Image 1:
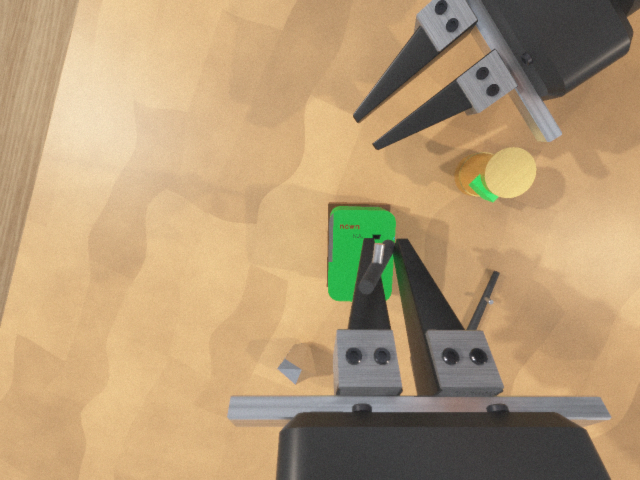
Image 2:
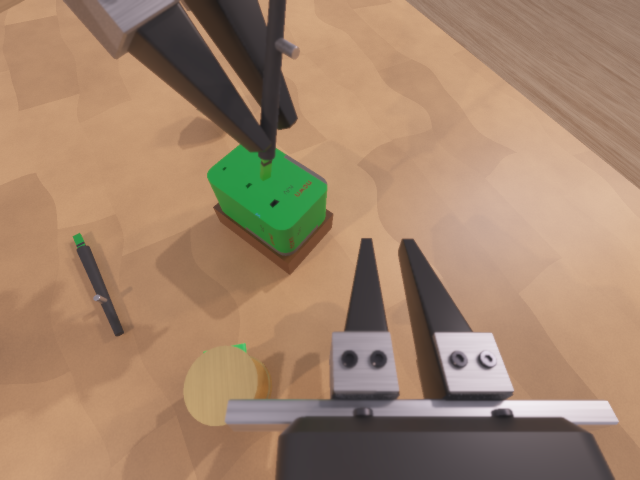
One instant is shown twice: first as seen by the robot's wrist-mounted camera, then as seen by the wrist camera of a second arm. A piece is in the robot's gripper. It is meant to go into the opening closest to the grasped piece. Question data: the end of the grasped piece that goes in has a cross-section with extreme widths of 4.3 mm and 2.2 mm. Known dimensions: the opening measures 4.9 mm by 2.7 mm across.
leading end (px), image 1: (390, 242)
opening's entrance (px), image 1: (376, 237)
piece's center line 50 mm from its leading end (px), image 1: (376, 268)
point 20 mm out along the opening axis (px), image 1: (381, 244)
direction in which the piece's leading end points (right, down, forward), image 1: [0.31, -0.17, 0.94]
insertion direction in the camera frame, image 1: [0.05, -0.19, 0.98]
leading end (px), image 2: (264, 177)
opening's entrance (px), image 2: (274, 203)
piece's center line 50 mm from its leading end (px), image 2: (274, 38)
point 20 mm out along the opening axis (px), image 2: (269, 176)
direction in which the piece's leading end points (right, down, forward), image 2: [-0.19, 0.62, 0.76]
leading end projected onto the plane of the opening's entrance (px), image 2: (271, 210)
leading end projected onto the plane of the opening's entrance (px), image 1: (383, 234)

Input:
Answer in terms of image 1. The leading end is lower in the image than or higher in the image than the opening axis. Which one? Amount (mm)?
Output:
higher, 1.6 mm

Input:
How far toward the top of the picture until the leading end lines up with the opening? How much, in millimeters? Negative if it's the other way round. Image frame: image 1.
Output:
-1.6

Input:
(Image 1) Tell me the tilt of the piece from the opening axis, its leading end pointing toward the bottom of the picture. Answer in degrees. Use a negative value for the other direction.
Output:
1

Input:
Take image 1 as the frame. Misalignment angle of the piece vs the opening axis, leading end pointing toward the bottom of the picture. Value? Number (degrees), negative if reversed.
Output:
1

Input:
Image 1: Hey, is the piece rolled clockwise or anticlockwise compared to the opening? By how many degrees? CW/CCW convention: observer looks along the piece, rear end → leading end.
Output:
Can't tell exactly from this view: probably between 20° clockwise and 9° anticlockwise. I'd look again from closer, or from another side.

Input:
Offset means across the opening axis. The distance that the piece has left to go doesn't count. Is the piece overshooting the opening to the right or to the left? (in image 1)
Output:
right

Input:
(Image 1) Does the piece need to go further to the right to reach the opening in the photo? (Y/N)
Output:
N

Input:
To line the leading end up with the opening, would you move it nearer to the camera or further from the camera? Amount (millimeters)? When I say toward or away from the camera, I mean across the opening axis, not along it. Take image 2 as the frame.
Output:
further, 3.6 mm
